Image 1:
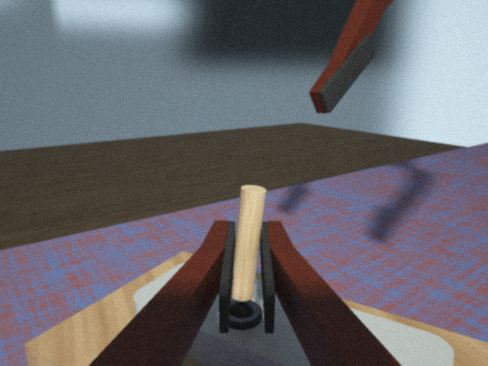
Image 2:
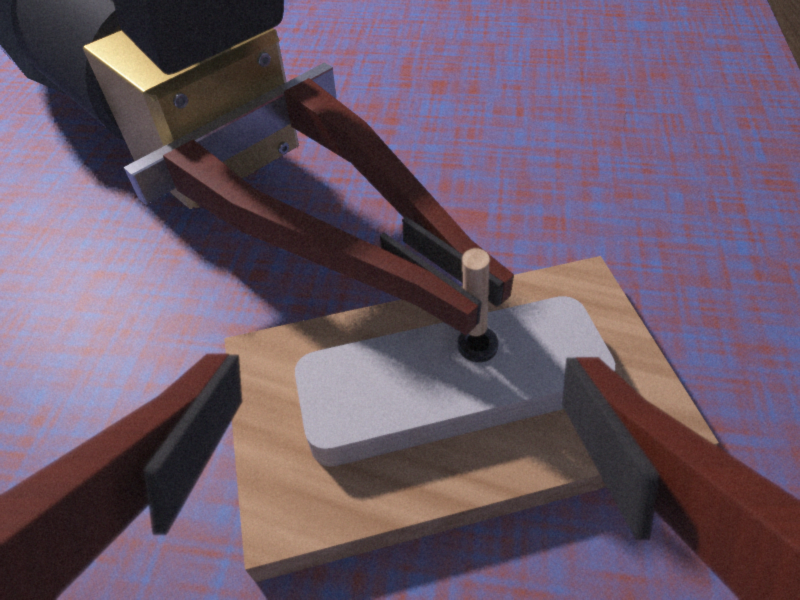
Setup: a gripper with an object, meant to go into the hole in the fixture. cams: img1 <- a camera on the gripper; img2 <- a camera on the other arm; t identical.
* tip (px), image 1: [241, 294]
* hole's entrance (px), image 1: [241, 309]
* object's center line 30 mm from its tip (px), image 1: [252, 197]
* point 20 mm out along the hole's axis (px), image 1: [241, 249]
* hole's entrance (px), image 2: [478, 341]
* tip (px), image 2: [475, 326]
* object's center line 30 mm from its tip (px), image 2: [475, 264]
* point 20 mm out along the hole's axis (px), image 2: [482, 300]
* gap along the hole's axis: 6.3 mm
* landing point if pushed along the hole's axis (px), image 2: [474, 338]
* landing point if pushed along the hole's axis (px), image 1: [241, 312]

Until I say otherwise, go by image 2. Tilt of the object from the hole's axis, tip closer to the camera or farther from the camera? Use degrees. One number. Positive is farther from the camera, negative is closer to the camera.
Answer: 5

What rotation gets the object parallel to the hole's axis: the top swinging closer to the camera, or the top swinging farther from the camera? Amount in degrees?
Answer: farther, 5°

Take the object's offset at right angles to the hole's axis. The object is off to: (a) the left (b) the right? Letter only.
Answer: a

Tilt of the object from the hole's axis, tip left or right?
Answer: right

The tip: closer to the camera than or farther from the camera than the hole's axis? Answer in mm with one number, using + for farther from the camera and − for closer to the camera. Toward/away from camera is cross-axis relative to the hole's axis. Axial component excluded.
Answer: 0.9

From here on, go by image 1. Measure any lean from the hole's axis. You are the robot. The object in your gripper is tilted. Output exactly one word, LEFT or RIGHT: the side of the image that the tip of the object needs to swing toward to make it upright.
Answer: RIGHT

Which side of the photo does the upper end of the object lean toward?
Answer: The right.
